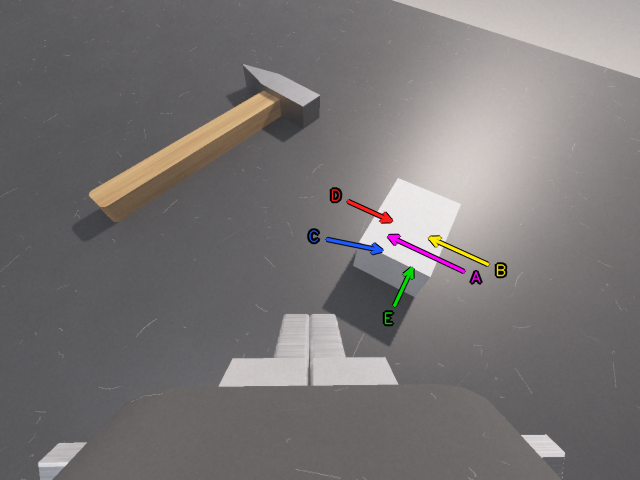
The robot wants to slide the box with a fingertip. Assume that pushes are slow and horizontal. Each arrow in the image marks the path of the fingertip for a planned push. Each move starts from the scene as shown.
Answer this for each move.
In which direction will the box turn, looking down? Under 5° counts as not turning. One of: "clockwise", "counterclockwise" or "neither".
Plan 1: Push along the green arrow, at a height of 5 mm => counterclockwise
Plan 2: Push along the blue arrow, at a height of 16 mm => counterclockwise
